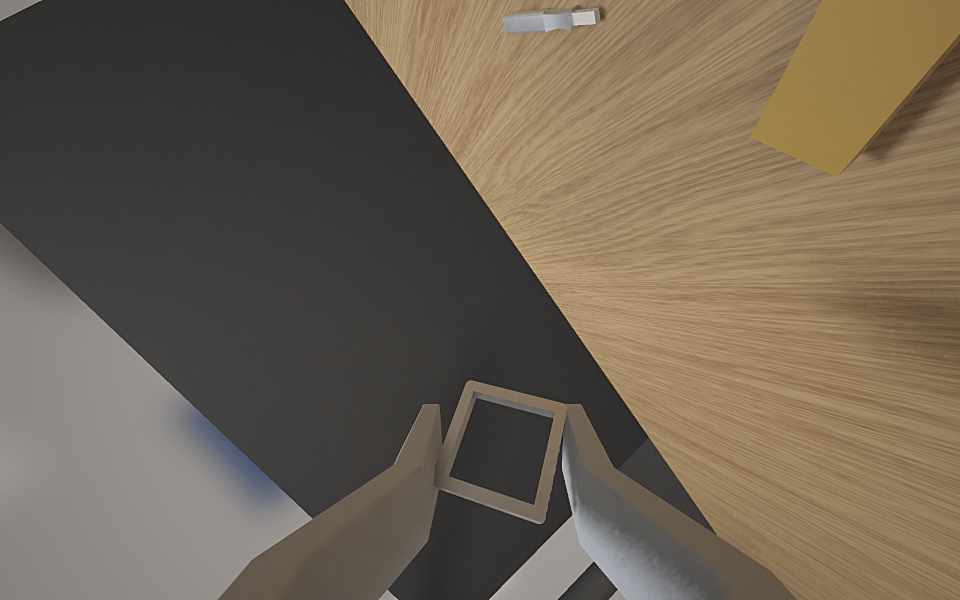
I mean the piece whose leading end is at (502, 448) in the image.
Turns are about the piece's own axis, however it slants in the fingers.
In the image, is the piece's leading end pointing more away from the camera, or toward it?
Away

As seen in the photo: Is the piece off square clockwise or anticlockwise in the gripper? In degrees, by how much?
17° clockwise

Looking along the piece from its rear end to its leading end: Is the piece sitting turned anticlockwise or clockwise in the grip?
Clockwise
